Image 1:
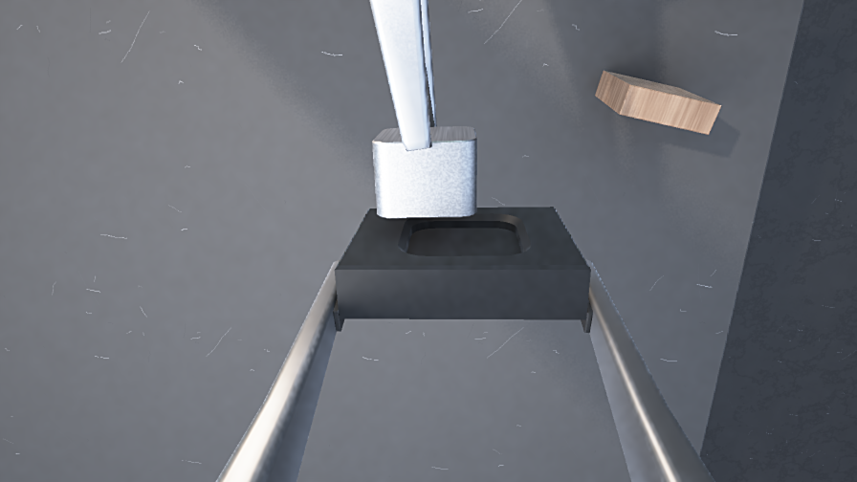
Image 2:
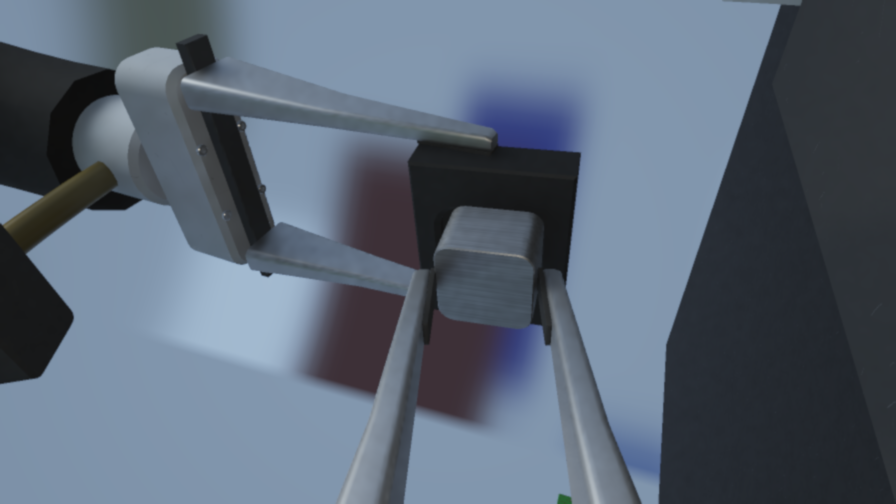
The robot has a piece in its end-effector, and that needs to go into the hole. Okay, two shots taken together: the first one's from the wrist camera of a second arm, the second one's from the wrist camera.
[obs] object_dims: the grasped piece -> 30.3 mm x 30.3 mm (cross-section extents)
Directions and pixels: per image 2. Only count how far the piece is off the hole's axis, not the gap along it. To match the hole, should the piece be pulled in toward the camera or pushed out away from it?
Pushed out
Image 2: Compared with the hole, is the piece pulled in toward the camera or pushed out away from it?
Pulled in
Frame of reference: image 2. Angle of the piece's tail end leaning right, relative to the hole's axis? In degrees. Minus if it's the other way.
0
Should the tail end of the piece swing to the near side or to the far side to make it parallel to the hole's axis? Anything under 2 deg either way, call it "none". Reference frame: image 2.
none
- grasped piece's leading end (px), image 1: (428, 204)
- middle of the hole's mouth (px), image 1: (463, 232)
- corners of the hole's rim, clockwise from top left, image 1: (412, 215), (514, 215), (527, 253), (401, 253)
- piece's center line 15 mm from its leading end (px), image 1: (426, 157)
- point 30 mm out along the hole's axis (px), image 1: (463, 136)
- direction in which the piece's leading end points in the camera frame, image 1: [0.03, 0.94, 0.35]
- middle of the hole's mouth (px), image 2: (488, 255)
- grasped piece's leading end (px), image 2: (497, 245)
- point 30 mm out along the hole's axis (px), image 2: (469, 313)
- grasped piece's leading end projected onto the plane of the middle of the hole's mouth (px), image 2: (501, 231)
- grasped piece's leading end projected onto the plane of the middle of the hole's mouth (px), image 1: (429, 227)
